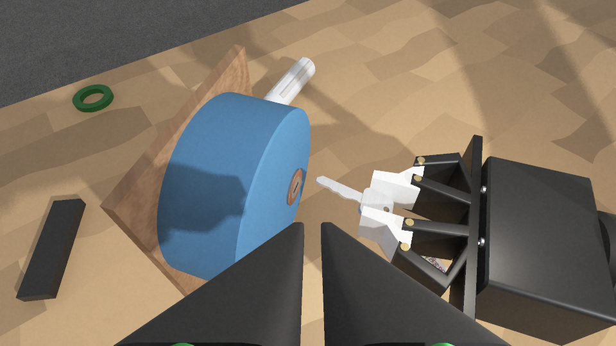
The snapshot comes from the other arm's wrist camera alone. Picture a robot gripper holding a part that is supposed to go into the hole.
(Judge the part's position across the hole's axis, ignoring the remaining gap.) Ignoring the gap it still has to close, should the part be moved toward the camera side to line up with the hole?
No
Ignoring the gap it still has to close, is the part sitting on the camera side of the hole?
Yes
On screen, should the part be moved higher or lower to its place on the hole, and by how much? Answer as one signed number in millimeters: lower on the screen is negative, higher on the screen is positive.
-7.9 mm
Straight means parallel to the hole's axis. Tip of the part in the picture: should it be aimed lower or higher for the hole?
lower
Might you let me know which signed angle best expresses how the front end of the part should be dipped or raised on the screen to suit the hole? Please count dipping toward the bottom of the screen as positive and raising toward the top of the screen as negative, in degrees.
+8.0°
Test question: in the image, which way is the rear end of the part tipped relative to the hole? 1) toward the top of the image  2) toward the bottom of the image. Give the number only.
2
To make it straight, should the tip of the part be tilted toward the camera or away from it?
The tip should be tilted 17.1° away from the camera.
